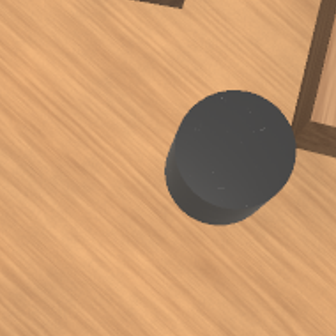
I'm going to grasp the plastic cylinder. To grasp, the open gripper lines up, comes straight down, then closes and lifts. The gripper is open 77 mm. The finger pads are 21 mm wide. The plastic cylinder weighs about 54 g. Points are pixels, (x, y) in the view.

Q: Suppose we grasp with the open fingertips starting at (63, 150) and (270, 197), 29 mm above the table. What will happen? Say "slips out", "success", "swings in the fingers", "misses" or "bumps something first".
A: bumps something first
